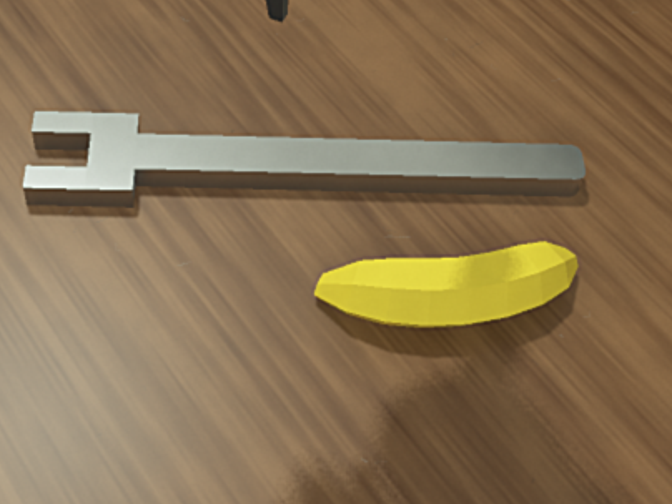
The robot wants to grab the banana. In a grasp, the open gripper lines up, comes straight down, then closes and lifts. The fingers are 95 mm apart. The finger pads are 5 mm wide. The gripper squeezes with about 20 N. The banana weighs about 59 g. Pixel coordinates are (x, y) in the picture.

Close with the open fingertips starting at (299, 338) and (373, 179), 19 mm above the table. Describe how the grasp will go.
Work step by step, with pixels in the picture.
Way in: clear.
Between the pads: nothing. They close 3 mm short of it.
Answer: The fingers miss it, and close on air.
